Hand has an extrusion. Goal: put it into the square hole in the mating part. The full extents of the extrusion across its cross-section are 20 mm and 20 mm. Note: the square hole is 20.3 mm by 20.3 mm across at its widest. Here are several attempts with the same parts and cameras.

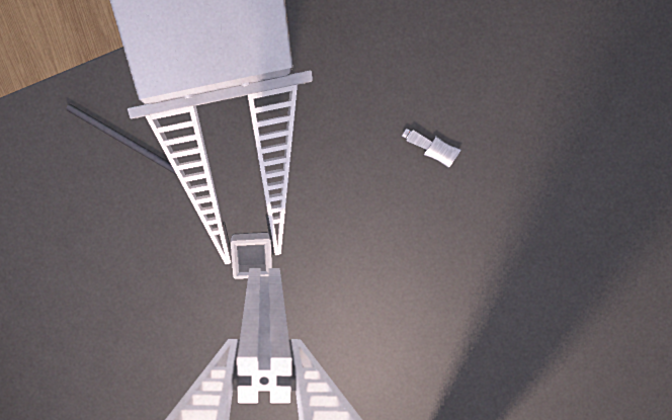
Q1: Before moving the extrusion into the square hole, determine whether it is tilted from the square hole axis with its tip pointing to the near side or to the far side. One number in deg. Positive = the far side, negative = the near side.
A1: 1
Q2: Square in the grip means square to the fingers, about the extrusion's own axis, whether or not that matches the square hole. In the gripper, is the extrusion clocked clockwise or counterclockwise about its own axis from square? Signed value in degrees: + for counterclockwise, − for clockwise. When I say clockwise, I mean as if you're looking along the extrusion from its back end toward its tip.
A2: 0

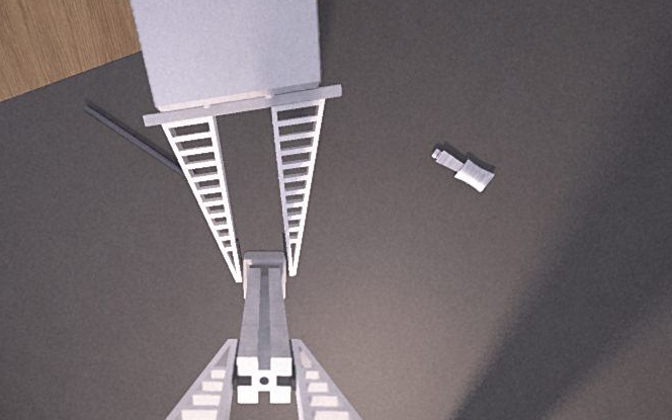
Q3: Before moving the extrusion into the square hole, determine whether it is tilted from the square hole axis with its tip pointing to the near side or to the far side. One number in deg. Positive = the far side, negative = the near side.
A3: 0
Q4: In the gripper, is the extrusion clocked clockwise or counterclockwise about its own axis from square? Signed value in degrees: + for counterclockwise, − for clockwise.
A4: 0

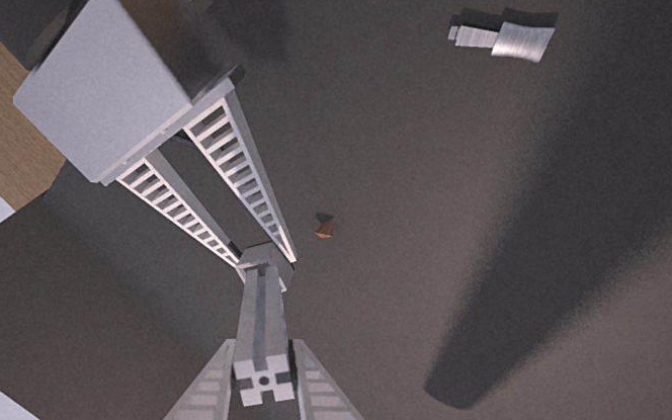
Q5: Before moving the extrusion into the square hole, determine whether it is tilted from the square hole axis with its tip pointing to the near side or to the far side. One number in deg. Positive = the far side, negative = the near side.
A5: 26
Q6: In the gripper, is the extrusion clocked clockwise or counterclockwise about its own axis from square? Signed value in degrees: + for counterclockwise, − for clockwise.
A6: 11

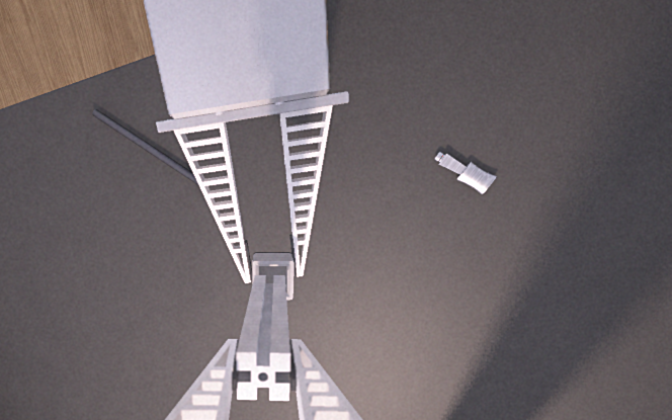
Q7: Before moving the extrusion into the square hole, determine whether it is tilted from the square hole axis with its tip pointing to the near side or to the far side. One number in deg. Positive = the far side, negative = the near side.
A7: 3
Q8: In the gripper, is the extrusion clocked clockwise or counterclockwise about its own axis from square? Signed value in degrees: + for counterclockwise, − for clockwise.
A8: 0

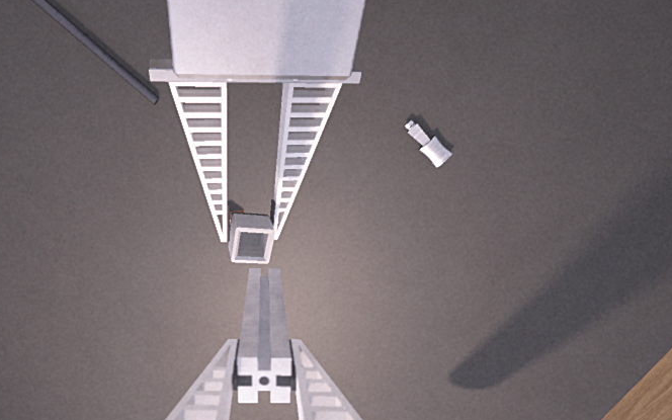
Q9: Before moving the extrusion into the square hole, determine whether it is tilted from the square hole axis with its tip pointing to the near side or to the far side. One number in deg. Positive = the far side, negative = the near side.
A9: 20
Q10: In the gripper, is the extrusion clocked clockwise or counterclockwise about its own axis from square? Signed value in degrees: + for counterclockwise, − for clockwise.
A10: 0

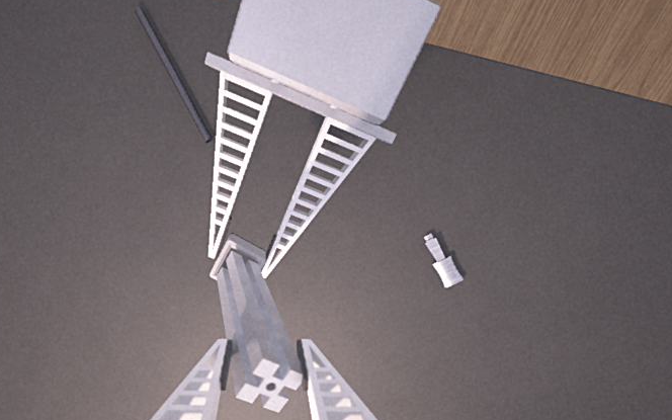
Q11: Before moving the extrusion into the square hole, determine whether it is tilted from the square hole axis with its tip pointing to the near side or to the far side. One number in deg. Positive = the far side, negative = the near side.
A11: -4
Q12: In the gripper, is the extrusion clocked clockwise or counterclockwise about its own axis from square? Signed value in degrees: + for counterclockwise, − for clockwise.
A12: -32
